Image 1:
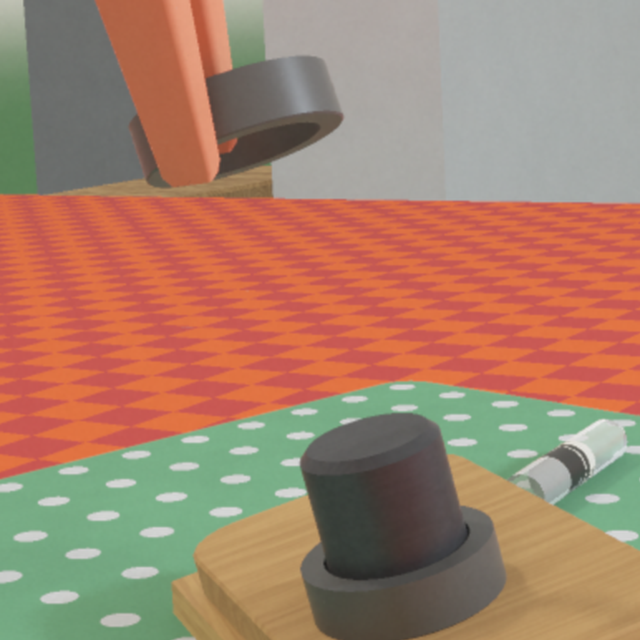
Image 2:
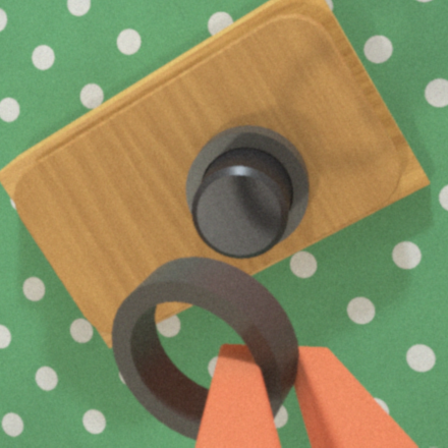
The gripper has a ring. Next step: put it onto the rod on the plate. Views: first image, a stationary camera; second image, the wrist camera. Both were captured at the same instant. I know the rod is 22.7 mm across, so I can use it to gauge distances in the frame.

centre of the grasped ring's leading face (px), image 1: [245, 151]
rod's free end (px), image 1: [366, 436]
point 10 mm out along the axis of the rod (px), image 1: [350, 376]
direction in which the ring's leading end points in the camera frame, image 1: [0.31, 0.94, -0.13]
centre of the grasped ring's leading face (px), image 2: [214, 336]
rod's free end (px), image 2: [238, 215]
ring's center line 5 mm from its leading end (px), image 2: [202, 352]
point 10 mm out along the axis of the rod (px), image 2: [233, 229]
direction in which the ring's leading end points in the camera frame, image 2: [0.45, -0.35, 0.82]
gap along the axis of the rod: 47.9 mm
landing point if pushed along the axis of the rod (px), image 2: [242, 242]
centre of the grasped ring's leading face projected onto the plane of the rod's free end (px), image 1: [326, 445]

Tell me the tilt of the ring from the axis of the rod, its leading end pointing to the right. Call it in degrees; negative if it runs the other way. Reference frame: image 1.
3

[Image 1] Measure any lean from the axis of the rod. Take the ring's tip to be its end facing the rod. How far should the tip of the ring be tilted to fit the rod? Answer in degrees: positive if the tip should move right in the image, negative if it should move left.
-3°

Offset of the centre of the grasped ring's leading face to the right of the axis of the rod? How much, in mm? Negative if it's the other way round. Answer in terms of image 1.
-6.5

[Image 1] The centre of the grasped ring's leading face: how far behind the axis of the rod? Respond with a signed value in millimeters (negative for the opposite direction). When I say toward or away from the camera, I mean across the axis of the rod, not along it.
0.9

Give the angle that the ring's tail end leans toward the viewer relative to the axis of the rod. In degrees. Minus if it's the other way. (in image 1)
-19

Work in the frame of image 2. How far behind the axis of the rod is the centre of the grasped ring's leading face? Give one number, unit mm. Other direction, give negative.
6.0

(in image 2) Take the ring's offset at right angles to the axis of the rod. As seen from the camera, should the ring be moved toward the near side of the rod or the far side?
near

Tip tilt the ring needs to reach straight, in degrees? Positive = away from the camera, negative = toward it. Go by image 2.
+13°

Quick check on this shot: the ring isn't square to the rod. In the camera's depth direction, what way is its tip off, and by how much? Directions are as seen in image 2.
Toward the camera, 13°
